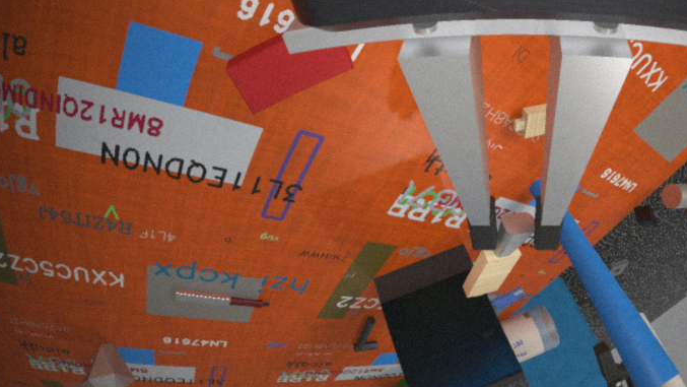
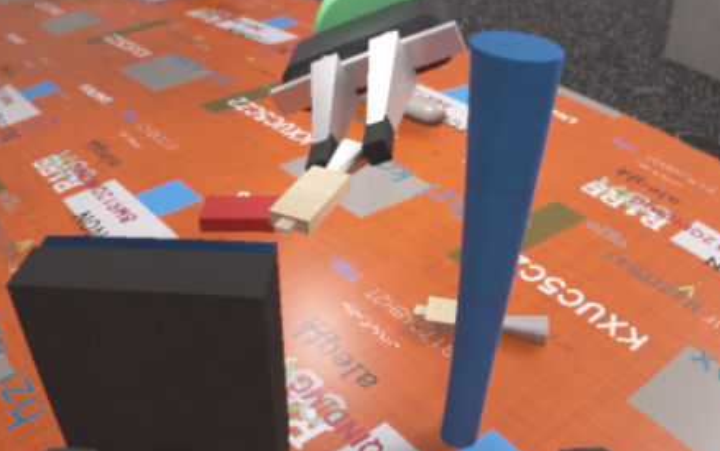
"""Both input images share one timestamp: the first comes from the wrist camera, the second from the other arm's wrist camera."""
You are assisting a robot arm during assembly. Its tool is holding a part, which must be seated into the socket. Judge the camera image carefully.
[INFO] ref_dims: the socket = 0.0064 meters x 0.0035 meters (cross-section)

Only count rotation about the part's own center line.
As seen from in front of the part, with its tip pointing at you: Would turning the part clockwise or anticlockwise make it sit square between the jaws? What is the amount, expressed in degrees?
25° anticlockwise
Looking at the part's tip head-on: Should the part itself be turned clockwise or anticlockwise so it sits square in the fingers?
anticlockwise
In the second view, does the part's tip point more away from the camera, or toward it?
toward
